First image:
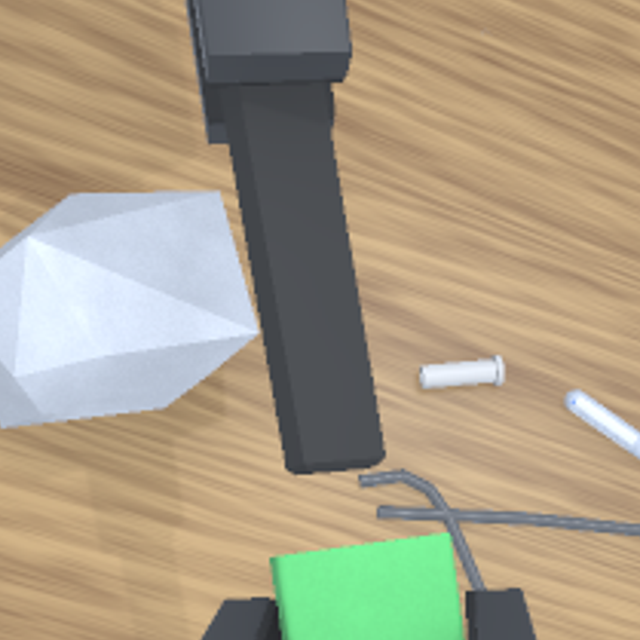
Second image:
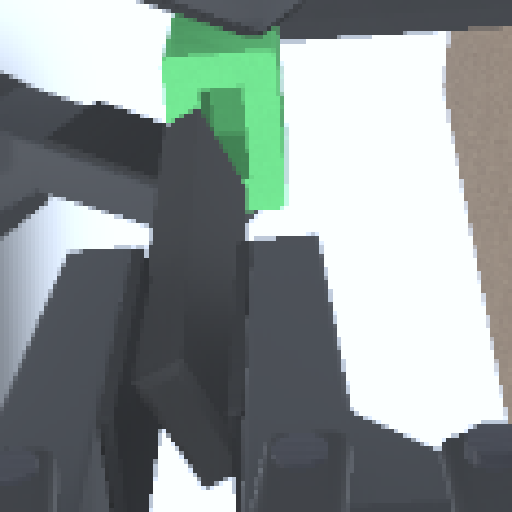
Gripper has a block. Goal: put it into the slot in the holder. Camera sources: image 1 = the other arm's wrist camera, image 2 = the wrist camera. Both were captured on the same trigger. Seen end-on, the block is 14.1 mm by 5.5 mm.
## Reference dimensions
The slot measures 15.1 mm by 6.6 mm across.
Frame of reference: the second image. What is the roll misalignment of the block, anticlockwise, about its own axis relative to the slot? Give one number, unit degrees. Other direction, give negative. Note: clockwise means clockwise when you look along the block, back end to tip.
24
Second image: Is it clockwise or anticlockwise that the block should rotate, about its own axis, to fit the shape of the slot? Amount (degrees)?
Clockwise, 24 degrees
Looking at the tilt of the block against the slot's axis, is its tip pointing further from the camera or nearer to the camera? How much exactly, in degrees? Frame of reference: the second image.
Further, 2 degrees
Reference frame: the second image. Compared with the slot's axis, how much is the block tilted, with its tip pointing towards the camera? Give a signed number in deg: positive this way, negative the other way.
-2
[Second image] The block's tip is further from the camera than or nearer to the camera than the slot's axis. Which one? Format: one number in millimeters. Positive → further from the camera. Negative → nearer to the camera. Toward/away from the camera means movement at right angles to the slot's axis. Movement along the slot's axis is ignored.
-1
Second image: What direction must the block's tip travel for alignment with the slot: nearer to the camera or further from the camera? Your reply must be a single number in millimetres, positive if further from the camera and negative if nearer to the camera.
1
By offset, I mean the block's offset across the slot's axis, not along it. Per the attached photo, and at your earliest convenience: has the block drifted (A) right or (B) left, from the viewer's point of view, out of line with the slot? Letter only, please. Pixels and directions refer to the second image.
B
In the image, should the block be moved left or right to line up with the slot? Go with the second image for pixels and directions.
Right
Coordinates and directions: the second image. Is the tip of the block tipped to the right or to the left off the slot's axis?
Left
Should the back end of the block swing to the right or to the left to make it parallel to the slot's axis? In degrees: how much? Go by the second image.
Left, 2 degrees
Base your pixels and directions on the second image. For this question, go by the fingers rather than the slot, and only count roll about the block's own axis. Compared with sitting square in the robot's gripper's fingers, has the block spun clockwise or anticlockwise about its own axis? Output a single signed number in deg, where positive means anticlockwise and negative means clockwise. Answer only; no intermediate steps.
24
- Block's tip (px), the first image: (337, 470)
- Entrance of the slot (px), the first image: (356, 545)
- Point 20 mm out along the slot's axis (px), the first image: (337, 411)
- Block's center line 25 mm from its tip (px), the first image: (308, 299)
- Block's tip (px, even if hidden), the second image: (206, 154)
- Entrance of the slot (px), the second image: (225, 135)
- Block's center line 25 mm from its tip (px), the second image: (203, 221)
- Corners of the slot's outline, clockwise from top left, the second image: (198, 89), (242, 86), (250, 179), (208, 182)
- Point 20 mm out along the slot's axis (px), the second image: (220, 186)
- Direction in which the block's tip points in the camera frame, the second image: [0.00, -0.46, 0.89]
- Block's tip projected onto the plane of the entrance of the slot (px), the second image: (209, 126)
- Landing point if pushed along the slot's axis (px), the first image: (349, 546)
